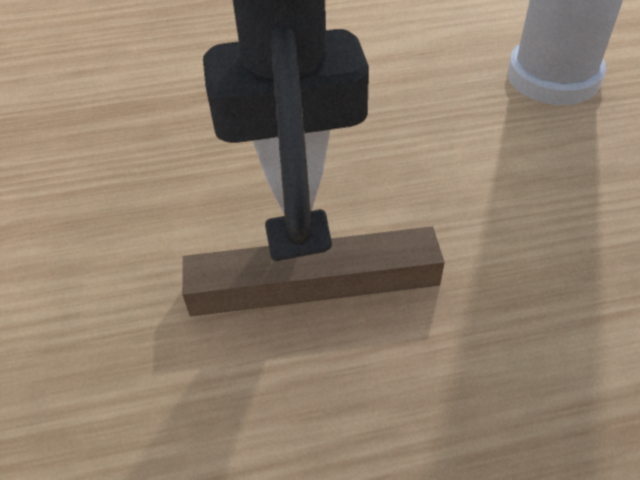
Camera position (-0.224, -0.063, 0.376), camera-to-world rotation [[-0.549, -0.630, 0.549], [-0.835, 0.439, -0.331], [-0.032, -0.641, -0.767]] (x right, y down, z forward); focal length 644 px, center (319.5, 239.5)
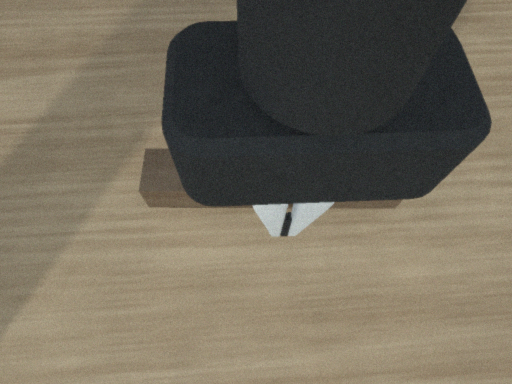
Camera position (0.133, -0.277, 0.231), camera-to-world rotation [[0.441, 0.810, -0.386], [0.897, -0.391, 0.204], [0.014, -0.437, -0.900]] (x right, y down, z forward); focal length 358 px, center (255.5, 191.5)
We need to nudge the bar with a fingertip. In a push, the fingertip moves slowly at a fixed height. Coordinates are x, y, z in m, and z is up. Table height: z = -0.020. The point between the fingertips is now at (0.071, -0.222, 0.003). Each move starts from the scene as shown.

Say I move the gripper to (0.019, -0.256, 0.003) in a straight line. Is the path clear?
No.

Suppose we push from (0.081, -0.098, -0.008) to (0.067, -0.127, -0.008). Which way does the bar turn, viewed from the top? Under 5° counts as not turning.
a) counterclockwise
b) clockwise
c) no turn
c

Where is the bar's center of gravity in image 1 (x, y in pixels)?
(312, 270)
